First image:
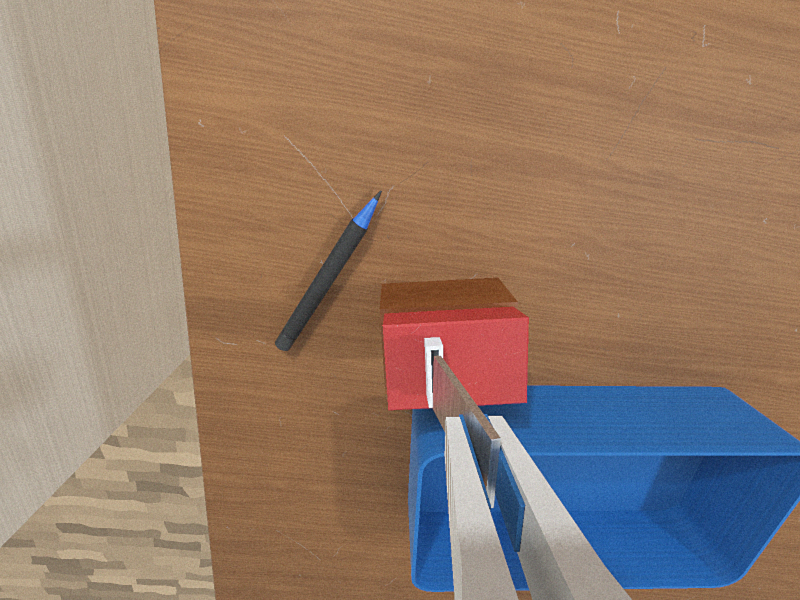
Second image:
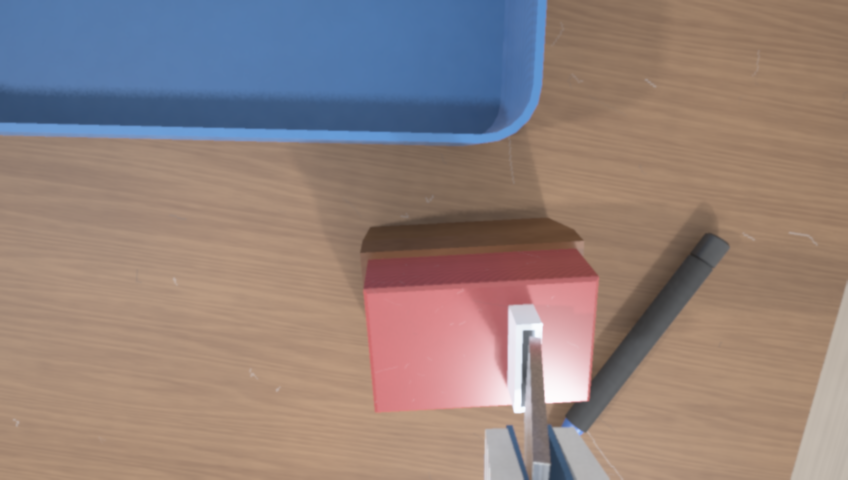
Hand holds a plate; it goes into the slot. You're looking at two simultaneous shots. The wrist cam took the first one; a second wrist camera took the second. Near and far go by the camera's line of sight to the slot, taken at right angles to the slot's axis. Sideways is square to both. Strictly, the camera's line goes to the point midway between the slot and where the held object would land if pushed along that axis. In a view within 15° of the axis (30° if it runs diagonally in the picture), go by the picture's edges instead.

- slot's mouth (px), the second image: (527, 369)
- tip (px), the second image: (532, 378)
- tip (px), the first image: (436, 381)
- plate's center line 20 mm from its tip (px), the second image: (533, 419)
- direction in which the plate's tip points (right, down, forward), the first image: [-0.22, -0.29, 0.93]
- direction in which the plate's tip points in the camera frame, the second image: [0.18, -0.26, 0.95]
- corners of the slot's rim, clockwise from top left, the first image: (430, 350), (438, 349), (440, 403), (432, 403)
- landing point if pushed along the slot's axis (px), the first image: (435, 377)
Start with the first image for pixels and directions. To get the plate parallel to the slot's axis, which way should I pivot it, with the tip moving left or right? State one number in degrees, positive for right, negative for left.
10
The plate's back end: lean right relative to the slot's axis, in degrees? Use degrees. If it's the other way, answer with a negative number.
10
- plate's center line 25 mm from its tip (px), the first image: (457, 416)
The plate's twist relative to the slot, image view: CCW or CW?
CW
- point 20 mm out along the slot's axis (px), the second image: (544, 415)
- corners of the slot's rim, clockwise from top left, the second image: (522, 330), (535, 329), (533, 406), (520, 407)
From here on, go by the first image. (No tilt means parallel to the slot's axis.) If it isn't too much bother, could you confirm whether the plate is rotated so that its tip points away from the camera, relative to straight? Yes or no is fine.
No
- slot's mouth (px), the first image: (435, 377)
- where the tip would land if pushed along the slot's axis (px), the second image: (528, 369)
